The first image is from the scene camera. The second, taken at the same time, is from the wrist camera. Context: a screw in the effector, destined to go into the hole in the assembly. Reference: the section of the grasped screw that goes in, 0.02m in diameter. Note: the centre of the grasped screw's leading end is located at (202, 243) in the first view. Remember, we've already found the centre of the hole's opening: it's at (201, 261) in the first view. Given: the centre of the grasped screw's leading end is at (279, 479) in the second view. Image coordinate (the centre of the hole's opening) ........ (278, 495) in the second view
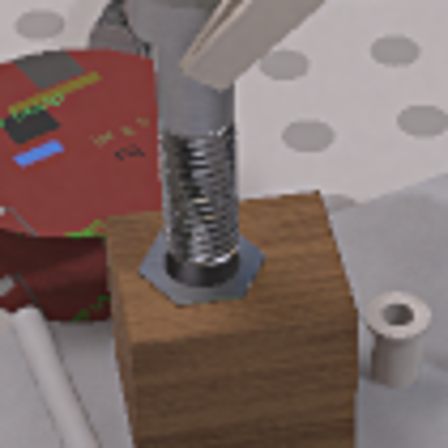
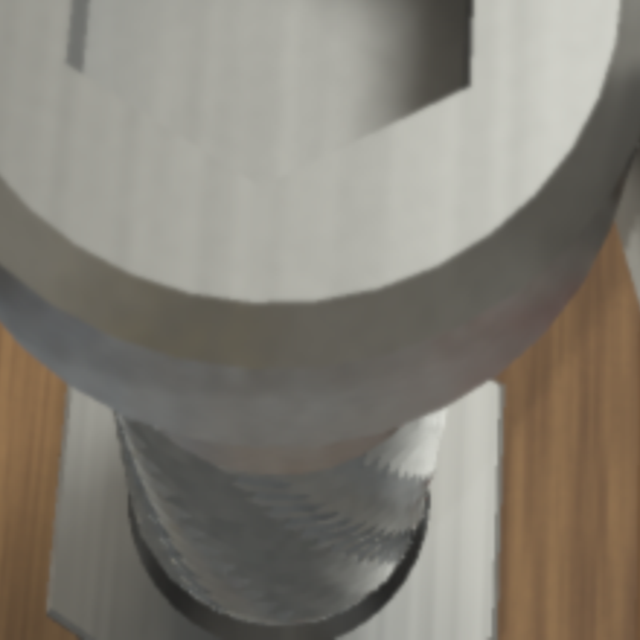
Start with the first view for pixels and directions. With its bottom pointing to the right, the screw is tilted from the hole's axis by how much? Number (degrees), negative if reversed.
0.1

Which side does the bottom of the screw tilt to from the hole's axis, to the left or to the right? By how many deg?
right, 0.1°

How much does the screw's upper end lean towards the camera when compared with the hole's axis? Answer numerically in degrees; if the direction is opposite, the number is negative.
-0.1
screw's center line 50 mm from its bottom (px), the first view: (195, 94)
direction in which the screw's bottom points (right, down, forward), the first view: [-0.02, 0.66, 0.75]
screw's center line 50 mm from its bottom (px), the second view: (277, 259)
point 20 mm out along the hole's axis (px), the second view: (277, 425)
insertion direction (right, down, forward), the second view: [0.01, 0.42, 0.91]
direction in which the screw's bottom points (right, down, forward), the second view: [0.01, 0.42, 0.91]
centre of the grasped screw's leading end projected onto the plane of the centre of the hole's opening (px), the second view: (280, 500)
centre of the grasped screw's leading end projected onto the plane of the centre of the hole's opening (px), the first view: (203, 261)

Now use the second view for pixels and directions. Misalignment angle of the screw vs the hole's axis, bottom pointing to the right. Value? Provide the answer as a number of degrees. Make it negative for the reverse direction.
-0.1

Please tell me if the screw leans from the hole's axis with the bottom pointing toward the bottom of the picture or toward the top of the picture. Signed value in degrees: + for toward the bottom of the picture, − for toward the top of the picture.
0.1
